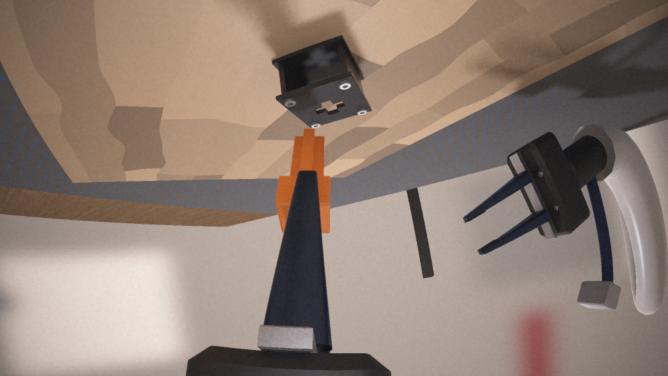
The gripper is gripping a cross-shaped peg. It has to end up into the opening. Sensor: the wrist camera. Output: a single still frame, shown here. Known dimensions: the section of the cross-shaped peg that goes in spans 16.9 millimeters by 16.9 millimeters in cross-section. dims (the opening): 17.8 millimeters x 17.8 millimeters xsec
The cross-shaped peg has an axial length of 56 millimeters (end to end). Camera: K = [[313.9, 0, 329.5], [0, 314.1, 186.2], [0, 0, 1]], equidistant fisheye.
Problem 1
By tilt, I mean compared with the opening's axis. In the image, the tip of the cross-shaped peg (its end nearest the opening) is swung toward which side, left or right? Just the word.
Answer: right

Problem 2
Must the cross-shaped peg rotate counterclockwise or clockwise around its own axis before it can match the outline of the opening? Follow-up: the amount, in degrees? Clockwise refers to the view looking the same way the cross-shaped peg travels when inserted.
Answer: Counterclockwise, 22°

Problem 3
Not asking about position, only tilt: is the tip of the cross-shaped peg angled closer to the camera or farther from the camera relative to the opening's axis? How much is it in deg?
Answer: Farther, 30°

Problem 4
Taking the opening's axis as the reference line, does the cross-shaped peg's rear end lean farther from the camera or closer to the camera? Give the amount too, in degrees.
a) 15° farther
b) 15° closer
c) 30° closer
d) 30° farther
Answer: c

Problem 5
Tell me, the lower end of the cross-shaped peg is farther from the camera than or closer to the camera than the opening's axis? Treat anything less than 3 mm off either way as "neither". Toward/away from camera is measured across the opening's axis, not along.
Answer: Farther

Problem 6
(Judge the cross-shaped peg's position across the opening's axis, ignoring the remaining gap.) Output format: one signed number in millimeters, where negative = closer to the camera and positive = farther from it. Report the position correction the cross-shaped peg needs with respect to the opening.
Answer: -5.4

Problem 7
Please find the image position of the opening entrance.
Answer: [329, 108]

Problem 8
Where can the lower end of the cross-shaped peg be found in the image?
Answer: [309, 139]

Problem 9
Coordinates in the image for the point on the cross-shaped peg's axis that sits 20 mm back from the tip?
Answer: [308, 164]

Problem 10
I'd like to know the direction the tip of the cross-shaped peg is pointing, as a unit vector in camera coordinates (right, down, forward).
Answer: [0.00, -0.75, 0.66]

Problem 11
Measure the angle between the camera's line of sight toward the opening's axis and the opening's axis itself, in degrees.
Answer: 64°

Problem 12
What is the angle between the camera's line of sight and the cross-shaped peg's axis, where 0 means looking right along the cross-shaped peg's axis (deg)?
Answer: 41°

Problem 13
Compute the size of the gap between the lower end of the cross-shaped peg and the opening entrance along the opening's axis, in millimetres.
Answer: 15.4 mm

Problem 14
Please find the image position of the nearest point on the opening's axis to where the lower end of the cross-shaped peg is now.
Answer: [334, 132]

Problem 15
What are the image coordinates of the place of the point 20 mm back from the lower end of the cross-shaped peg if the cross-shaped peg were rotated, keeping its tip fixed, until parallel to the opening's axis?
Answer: [315, 172]

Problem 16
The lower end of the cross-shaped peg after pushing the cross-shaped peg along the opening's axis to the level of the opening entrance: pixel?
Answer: [306, 116]

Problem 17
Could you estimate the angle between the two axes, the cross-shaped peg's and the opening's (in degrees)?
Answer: 31°
